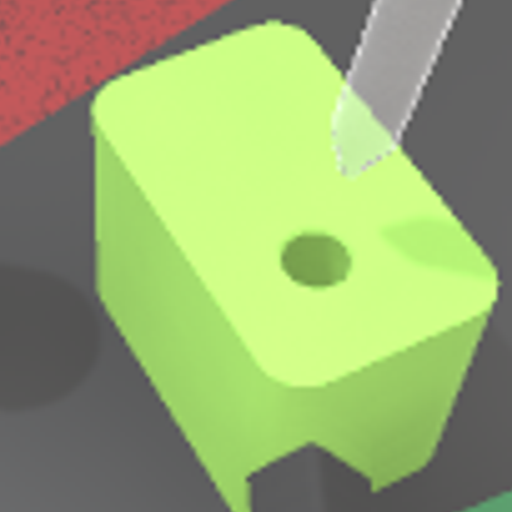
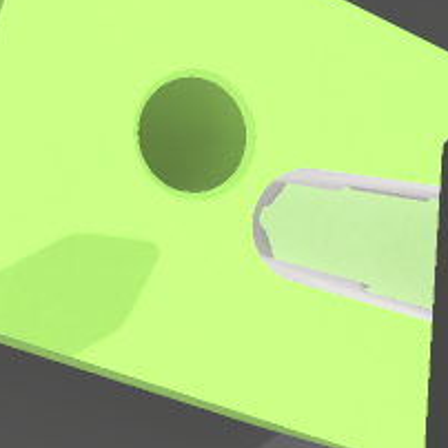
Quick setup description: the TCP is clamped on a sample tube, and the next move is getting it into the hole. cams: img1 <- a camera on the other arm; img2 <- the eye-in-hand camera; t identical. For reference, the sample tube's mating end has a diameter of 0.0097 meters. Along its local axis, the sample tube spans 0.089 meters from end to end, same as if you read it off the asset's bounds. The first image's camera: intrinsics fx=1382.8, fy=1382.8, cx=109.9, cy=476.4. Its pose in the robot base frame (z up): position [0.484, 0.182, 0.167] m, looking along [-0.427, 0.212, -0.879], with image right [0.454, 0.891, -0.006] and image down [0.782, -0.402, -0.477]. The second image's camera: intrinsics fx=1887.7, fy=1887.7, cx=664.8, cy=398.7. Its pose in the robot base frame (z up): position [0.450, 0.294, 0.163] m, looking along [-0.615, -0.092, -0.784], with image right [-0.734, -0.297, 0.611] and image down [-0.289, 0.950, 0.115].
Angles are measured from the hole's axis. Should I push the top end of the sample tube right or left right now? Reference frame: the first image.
Left

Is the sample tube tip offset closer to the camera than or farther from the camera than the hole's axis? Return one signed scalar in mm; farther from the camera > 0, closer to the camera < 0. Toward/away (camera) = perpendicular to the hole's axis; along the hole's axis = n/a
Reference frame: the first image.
7.0

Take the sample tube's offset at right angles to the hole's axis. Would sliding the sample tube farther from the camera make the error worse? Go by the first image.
Yes

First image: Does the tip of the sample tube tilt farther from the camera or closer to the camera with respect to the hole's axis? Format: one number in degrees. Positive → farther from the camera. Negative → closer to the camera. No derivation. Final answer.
2

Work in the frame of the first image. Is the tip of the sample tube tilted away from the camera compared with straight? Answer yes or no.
yes
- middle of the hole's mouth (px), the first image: (317, 257)
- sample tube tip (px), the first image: (348, 171)
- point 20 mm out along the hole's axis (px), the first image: (335, 167)
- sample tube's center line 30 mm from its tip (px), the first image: (409, 22)
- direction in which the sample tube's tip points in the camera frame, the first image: [-0.10, 0.43, 0.90]
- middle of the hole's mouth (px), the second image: (196, 135)
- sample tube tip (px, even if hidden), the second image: (272, 218)
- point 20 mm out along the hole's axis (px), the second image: (296, 136)
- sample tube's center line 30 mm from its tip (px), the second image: (410, 248)
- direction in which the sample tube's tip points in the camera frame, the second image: [-0.51, -0.15, 0.84]
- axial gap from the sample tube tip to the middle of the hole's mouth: 12.0 mm
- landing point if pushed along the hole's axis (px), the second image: (214, 213)
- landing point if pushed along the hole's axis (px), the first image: (337, 223)
